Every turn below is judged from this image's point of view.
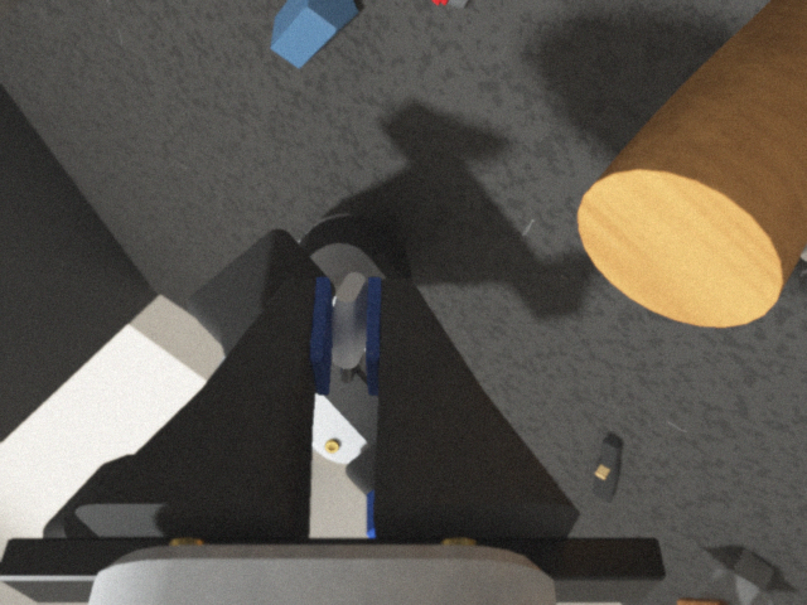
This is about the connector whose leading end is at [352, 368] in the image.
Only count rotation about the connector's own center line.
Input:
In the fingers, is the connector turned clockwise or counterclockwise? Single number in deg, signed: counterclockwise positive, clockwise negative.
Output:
-19
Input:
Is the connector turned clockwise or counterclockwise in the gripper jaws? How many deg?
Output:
clockwise, 19°
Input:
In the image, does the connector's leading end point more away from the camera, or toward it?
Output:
away
